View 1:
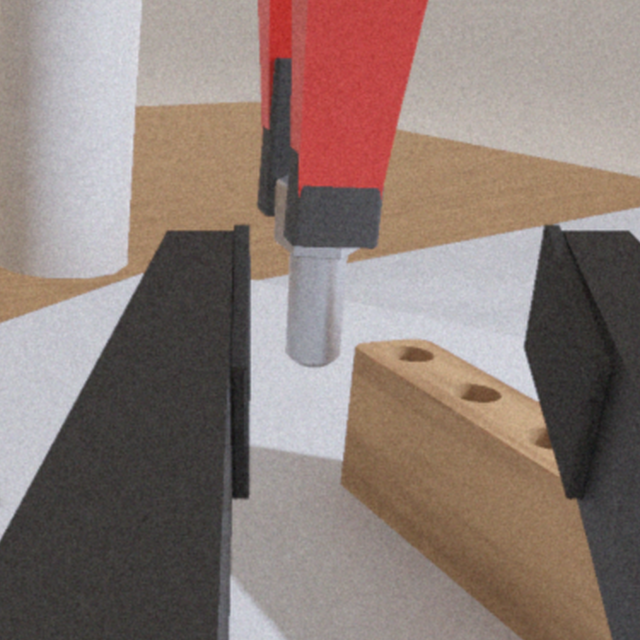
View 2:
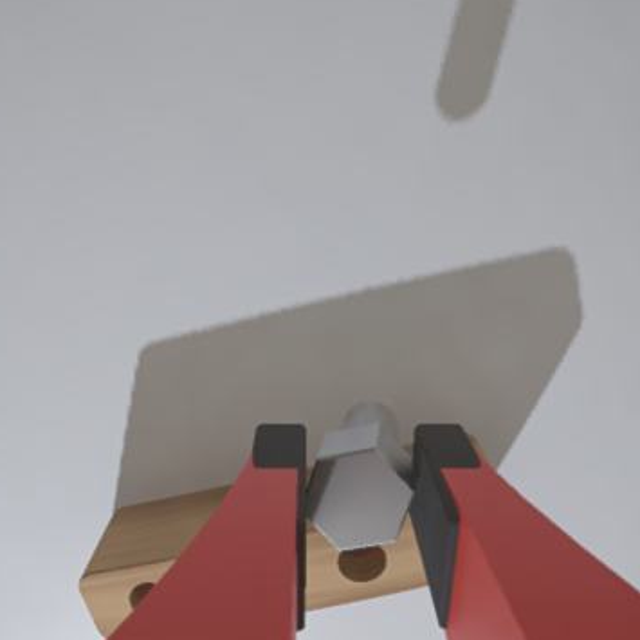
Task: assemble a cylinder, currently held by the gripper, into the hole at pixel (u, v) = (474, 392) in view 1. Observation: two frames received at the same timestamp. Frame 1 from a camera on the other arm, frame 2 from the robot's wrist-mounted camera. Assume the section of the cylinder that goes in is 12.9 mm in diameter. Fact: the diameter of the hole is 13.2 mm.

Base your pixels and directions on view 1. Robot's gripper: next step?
Tilt the cylinder's tail end 8.9° farther from the camera, pivoting on its tip. Move the cylinder 39 mm right and 15 mm farther from the camera. Then slide it straight in.
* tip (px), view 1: (312, 358)
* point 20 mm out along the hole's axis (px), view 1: (485, 314)
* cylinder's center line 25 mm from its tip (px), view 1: (318, 260)
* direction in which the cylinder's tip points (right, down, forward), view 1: [-0.03, 0.90, 0.43]
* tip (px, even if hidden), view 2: (370, 426)
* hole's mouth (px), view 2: (362, 562)
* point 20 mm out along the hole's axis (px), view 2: (367, 606)
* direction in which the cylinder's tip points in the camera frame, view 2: [0.16, -0.26, 0.95]
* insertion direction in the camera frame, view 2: [0.02, -0.33, 0.94]
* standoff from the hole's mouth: 9 mm
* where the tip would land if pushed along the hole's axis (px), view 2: (367, 412)
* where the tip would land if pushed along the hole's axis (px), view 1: (309, 393)
